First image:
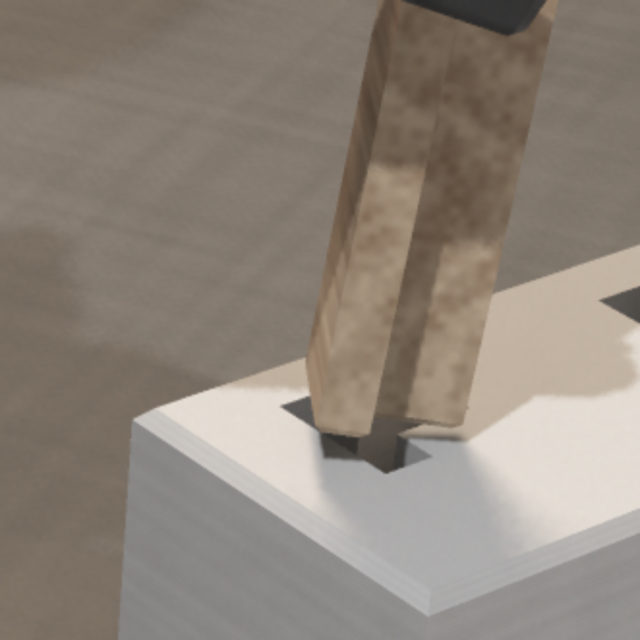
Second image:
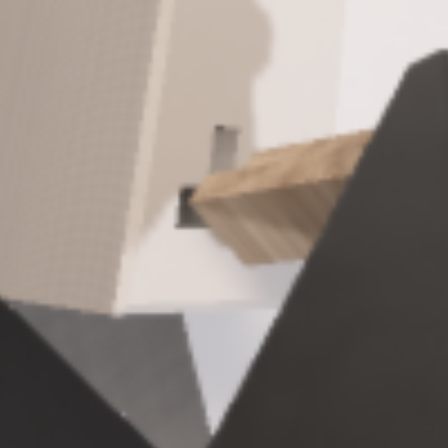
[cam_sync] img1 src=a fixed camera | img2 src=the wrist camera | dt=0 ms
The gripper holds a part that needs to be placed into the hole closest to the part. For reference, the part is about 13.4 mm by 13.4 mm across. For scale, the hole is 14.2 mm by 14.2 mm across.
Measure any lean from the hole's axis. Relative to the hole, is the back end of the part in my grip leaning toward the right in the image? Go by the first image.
Yes
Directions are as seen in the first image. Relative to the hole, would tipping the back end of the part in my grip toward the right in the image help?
No
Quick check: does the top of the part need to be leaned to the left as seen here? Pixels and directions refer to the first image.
Yes.
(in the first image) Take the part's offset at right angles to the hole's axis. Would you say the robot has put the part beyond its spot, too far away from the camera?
No
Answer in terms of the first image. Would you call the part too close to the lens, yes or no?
Yes
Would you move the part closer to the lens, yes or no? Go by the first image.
No
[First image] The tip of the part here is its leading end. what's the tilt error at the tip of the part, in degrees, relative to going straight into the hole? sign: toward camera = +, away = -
+6°
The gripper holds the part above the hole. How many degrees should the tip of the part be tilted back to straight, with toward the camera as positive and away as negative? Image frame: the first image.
-6°
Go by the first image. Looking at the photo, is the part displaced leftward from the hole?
Yes
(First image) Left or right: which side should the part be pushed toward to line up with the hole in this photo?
right
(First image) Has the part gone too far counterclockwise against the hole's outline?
No
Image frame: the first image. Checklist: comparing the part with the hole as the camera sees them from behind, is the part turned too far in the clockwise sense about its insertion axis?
Yes
